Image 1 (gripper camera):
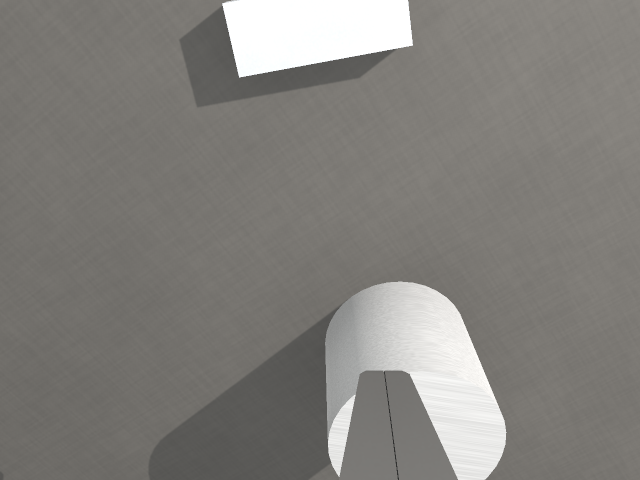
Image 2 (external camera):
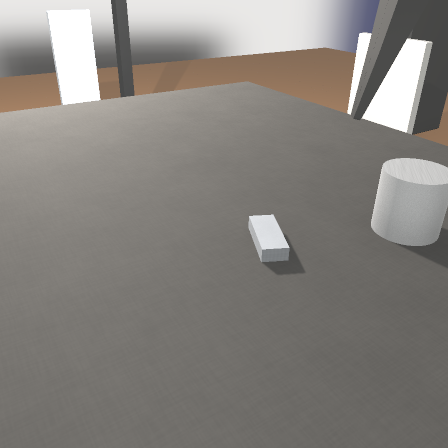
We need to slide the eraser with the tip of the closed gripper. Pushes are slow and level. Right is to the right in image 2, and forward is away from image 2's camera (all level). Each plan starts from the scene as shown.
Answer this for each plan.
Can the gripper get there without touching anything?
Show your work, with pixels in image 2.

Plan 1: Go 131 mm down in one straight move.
Path of the gripper's tip: [355, 118] to [332, 262]
Height above the table: 105 mm to -26 mm
After 106 mm, a finger hits the table at [338, 238].
Answer: No.

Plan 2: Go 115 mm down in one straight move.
Path of the gripper's tip: [355, 118] to [334, 247]
Height above the table: 105 mm to -10 mm
After 106 mm, a finger hits the table at [338, 238].
Answer: No.
